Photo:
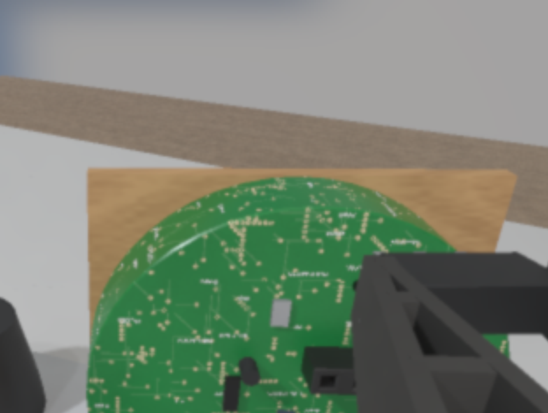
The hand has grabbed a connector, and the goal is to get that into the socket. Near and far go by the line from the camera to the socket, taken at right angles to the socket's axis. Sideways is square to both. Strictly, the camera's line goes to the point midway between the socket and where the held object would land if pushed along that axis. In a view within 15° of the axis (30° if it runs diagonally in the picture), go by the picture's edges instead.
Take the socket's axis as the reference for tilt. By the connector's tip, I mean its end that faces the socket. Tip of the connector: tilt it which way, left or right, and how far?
7° to the right

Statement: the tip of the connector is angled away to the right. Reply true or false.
false

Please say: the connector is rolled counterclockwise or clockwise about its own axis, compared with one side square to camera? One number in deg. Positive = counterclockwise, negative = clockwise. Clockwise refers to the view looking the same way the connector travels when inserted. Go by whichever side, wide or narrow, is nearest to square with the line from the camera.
33

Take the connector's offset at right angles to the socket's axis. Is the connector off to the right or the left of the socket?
It's off to the right.

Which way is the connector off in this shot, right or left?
It's off to the right.

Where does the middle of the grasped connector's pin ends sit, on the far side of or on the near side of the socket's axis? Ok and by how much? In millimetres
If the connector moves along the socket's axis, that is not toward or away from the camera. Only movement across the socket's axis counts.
Near side, 31.1 mm
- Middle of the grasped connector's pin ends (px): (418,257)
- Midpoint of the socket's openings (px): (362,383)
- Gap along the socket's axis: 11.8 mm
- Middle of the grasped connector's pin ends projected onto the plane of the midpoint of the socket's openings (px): (395,232)
